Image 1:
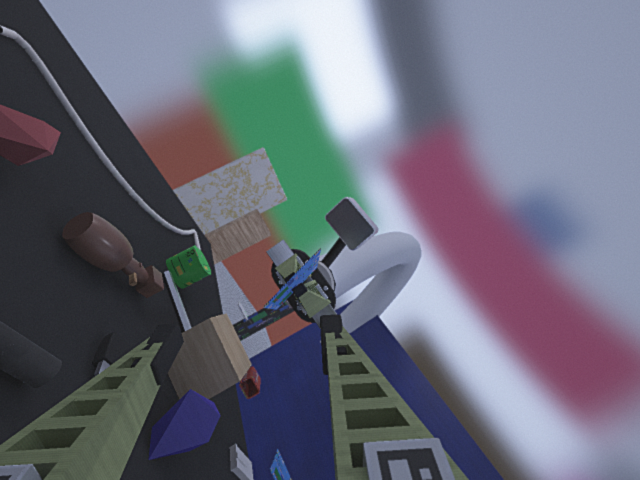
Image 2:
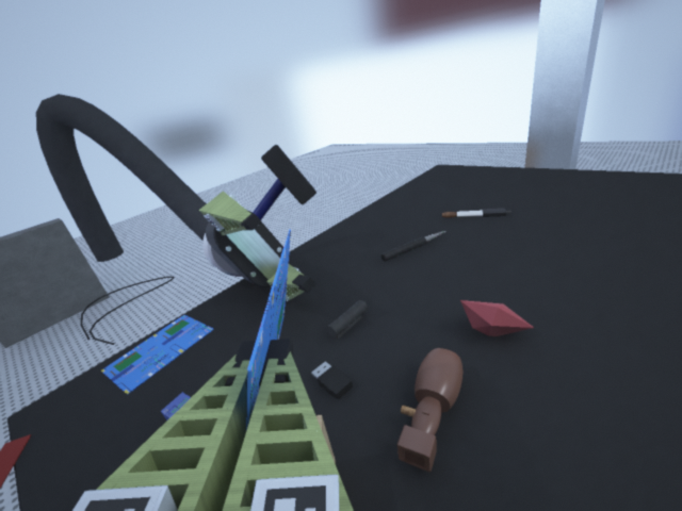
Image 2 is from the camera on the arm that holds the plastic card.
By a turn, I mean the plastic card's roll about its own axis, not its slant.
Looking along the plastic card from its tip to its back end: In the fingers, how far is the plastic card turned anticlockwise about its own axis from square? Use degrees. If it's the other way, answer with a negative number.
11
